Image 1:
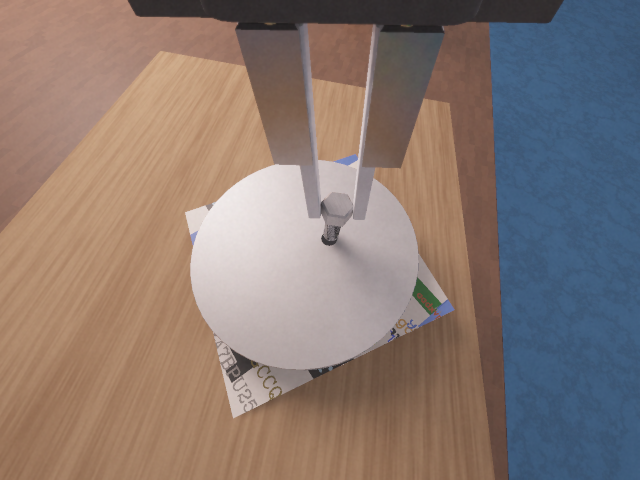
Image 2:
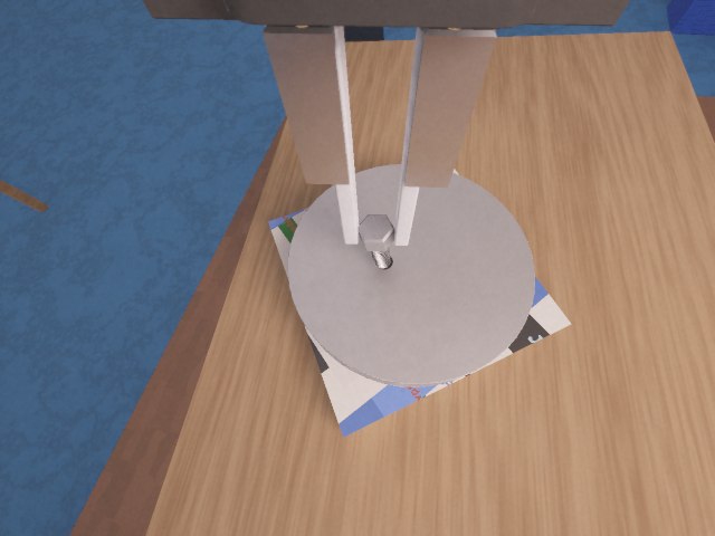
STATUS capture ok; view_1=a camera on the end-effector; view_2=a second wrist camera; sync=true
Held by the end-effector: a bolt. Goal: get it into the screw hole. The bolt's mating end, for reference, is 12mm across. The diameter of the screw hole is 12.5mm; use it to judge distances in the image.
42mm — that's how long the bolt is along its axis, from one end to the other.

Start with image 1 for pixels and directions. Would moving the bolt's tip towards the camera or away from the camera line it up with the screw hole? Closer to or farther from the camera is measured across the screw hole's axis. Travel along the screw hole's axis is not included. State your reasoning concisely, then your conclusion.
Image 1: leading end at (330, 234), screw hole at (329, 238)
Image 2: leading end at (382, 261), screw hole at (384, 261)
Let g be the gap along the axis, d the offset away from image 1's camera, and s the offset to the right in image 1
s ≈ 1.3 mm
In image 1 it looks 3.0 mm out along the axis: 0.45 g + 0.89 d - 0.01 s = 3.0
In image 2 it looks 0.2 mm out along the axis: 0.46 g - 0.88 d - 0.1 s = 0.2
Solving: g = 3.7 mm, d = 1.5 mm
So: towards
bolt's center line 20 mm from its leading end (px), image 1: (334, 221)
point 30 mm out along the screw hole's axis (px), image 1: (328, 218)
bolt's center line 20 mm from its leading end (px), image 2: (379, 246)
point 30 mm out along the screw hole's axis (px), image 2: (385, 238)
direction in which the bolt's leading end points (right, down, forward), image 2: [0.13, 0.43, 0.89]
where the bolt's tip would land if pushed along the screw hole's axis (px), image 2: (382, 263)
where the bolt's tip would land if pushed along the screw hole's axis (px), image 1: (330, 236)
